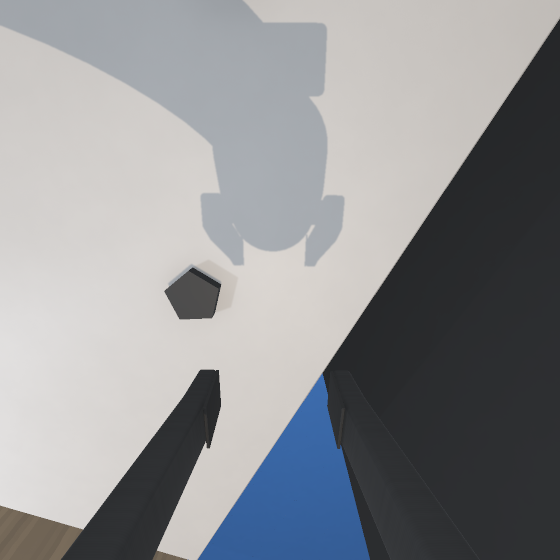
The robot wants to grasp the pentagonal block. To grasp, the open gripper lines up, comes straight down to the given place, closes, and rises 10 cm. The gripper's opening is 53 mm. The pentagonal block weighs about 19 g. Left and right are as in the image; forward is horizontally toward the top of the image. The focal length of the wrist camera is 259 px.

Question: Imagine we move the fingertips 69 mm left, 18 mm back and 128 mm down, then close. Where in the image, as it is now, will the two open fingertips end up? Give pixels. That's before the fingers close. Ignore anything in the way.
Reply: (178, 311) and (233, 311)

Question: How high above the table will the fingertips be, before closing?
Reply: 7 mm

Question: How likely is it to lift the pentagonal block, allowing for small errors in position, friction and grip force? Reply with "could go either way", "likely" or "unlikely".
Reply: unlikely
